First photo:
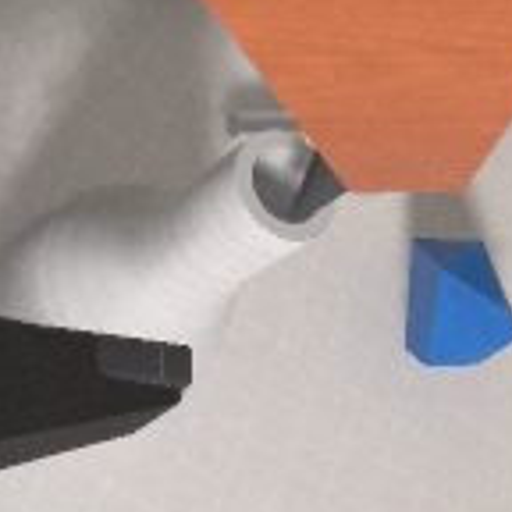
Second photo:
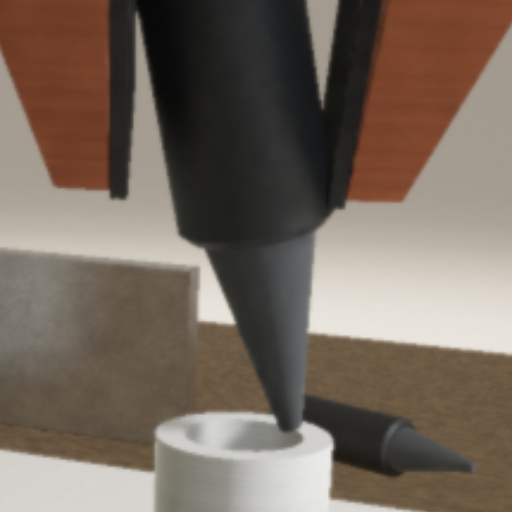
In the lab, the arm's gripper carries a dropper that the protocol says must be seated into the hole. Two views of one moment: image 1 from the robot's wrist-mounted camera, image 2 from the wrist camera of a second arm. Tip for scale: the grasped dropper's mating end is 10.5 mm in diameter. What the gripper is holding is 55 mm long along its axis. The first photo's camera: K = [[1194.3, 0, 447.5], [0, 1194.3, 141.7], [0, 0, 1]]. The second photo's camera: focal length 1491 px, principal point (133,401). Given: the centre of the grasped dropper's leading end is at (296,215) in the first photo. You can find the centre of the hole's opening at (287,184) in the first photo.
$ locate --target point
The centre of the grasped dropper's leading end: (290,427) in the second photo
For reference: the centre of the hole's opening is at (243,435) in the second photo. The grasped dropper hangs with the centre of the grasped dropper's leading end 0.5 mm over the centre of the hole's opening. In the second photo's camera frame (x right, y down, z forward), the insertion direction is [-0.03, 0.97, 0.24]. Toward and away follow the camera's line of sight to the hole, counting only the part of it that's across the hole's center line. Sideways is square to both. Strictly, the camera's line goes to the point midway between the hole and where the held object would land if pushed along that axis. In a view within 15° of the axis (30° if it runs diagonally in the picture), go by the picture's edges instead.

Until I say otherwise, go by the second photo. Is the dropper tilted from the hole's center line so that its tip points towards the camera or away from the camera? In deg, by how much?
away, 7 deg
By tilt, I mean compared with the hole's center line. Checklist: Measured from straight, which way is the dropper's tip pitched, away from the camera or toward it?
The tip is pitched 7° away from the camera.
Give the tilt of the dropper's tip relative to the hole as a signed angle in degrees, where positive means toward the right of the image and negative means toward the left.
+12°
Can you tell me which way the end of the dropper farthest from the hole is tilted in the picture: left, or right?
Left
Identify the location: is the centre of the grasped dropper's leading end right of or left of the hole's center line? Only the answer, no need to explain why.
right
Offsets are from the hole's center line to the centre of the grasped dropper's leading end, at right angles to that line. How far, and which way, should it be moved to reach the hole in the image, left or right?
4.3 mm left
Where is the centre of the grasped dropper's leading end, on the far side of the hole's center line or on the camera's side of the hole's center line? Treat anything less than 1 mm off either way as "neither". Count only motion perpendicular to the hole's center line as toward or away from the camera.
far side
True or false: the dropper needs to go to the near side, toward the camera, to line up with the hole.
True
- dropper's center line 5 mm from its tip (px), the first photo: (314,194)
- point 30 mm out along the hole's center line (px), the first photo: (428,93)
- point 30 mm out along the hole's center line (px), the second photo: (259,106)
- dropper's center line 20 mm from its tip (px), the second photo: (256,221)
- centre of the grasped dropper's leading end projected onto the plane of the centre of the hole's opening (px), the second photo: (290,433)
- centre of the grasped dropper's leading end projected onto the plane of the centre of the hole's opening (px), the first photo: (294,216)
